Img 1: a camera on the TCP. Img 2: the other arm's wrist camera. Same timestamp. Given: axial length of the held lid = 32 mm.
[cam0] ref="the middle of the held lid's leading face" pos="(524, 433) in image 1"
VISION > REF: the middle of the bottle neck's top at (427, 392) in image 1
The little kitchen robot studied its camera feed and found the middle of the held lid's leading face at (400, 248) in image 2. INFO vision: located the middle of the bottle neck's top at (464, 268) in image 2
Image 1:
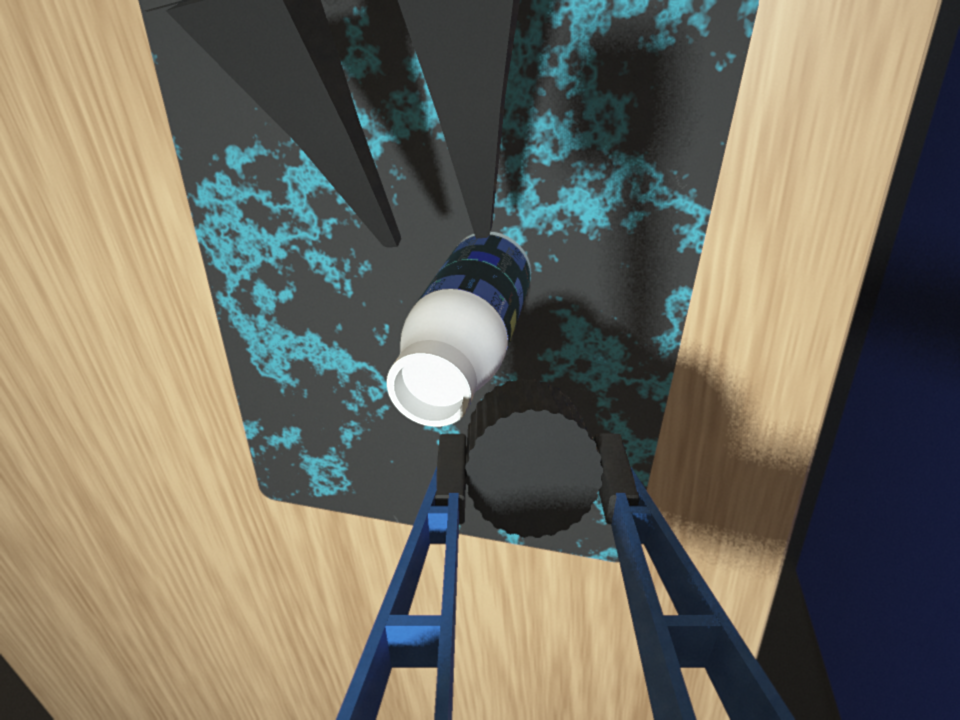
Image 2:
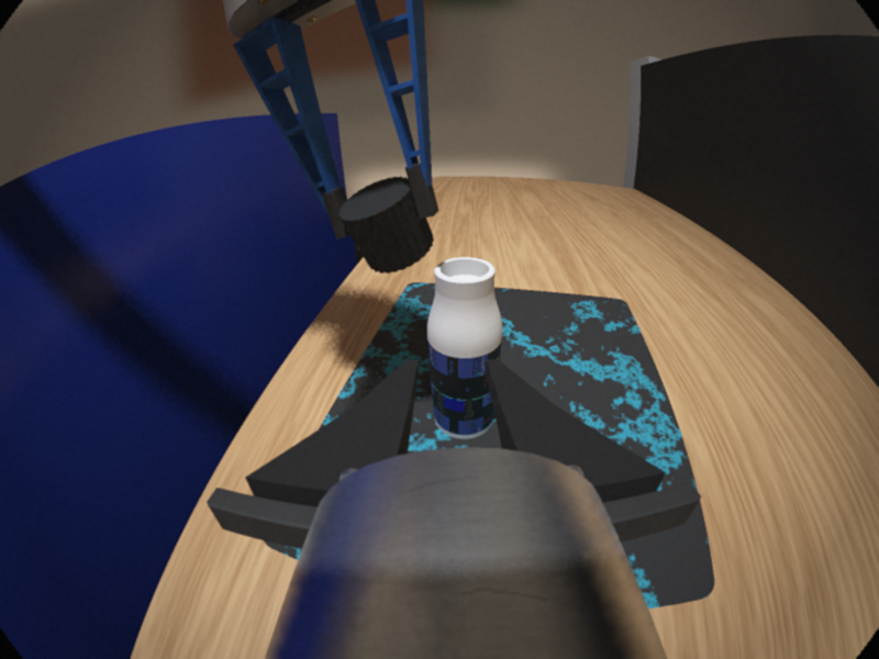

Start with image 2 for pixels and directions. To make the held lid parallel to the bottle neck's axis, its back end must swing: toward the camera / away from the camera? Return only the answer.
Away

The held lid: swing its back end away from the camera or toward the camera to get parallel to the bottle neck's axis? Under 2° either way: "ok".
Away

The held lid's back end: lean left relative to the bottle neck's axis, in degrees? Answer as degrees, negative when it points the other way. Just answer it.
16

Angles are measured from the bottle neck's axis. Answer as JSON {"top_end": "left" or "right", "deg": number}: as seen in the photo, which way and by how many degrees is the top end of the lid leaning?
{"top_end": "left", "deg": 16}

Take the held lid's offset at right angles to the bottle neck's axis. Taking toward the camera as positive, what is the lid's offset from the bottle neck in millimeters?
-14.2 mm

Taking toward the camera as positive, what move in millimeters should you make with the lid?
14.2 mm
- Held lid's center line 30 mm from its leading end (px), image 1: (533, 472)
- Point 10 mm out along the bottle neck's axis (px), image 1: (418, 409)
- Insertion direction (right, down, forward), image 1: [0.21, -0.51, 0.84]
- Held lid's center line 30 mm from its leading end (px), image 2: (376, 200)
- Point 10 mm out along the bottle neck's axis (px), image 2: (464, 249)
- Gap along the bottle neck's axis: 6.9 mm
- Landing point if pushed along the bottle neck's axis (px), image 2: (401, 261)
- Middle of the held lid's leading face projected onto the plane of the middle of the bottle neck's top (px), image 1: (527, 420)

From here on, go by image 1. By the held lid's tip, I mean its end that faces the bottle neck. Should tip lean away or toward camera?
toward

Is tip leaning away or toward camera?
away
